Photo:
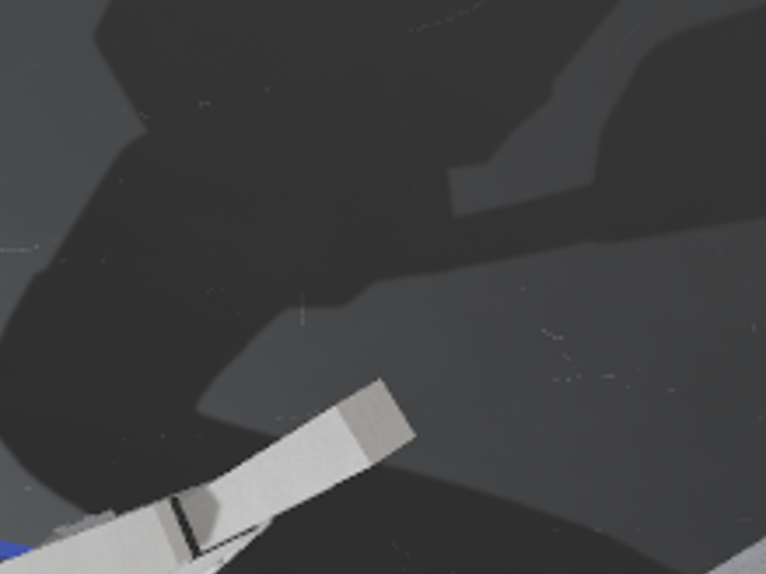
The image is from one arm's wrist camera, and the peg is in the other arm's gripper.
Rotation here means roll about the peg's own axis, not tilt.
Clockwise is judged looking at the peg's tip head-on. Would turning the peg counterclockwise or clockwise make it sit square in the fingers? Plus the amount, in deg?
Clockwise, 8°
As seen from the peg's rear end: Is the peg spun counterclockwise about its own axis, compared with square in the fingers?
No
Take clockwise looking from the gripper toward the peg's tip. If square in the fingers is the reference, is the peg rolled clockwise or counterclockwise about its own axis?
Clockwise
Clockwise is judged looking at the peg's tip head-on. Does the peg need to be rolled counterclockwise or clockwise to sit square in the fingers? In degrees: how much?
Clockwise, 8°
